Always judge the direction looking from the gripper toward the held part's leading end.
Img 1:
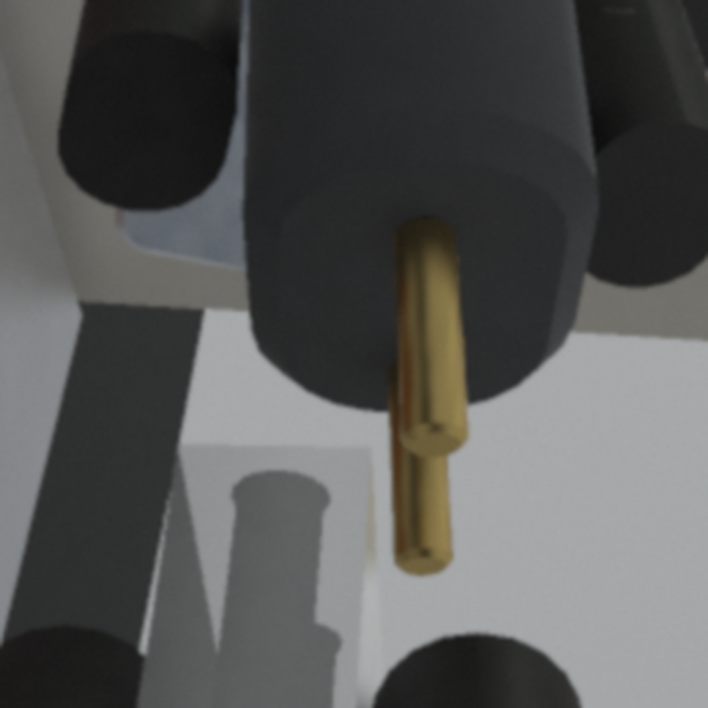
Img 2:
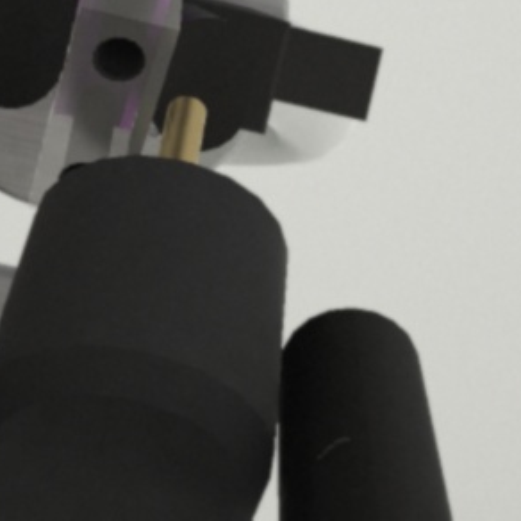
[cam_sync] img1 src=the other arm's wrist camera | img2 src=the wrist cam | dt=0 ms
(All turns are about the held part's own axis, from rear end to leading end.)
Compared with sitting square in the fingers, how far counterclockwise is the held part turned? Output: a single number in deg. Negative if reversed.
-12
